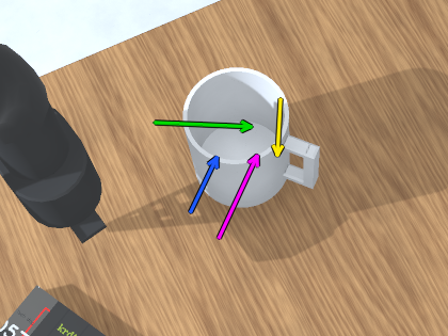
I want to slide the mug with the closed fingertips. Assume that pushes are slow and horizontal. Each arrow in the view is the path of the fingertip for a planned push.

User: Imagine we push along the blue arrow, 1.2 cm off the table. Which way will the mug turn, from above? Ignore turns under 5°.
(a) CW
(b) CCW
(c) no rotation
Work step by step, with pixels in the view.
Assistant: The push goes from [190, 211] to [216, 157].
In the view, it goes mostly up.
The center of mass is at [246, 146]. Projected to the push's height, it's at [248, 160].
The push's line passes left of the center of mass.
Pushing up, left of the center of mass, turns it clockwise.
Answer: a
